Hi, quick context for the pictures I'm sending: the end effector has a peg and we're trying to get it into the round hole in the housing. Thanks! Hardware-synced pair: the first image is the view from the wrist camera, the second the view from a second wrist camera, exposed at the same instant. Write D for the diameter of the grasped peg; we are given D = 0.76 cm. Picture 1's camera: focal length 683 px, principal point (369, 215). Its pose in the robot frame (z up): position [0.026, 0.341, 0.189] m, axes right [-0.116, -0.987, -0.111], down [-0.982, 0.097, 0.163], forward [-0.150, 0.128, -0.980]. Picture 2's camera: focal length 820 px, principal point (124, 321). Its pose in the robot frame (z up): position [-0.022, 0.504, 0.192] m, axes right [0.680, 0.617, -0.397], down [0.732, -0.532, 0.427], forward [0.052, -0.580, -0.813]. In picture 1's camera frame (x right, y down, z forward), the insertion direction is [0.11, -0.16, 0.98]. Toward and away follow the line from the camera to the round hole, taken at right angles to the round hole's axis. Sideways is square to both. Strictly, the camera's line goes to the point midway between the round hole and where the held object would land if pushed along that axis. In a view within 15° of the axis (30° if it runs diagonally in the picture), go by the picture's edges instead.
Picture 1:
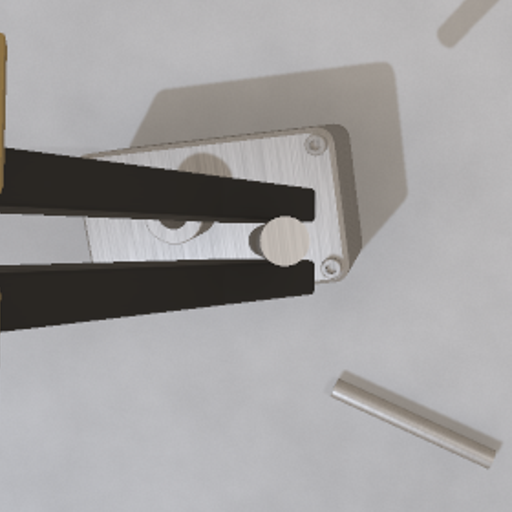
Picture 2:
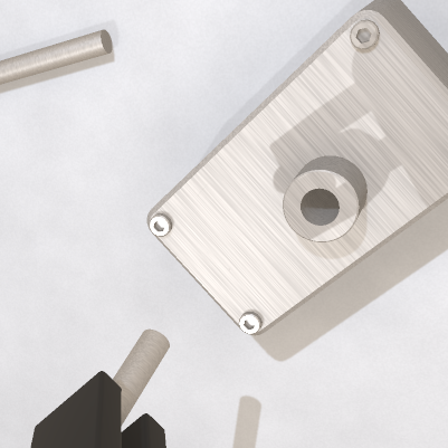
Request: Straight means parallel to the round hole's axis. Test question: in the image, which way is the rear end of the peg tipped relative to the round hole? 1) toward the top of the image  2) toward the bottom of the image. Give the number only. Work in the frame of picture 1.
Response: 1
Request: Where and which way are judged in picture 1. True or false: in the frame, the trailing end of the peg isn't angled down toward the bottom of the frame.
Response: True
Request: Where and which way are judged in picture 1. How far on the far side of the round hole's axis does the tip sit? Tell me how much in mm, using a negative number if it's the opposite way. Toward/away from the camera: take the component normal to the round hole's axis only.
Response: -34.8
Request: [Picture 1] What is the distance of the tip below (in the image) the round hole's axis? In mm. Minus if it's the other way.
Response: 18.3
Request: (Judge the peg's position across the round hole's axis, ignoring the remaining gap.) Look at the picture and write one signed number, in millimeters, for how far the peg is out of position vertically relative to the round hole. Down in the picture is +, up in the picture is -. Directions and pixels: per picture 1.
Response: +18.3 mm
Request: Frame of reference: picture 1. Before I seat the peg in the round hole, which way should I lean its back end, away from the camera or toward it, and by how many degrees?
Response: Away from the camera, by 21 degrees.
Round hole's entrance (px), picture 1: (172, 213)
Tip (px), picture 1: (263, 241)
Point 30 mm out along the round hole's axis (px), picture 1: (128, 231)
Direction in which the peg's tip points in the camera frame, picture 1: [-0.20, 0.04, 0.98]
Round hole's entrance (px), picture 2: (319, 207)
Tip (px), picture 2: (156, 340)
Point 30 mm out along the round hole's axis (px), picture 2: (293, 248)
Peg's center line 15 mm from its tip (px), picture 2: (128, 384)
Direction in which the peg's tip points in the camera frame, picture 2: [0.46, -0.69, 0.56]
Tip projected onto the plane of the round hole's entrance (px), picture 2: (205, 279)
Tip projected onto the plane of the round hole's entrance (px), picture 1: (297, 215)
